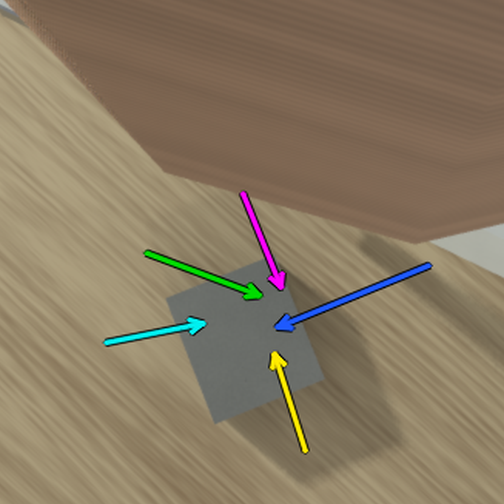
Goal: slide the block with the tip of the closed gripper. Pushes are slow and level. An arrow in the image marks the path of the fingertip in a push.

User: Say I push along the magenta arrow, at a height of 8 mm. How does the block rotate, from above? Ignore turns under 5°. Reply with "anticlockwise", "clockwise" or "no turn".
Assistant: clockwise
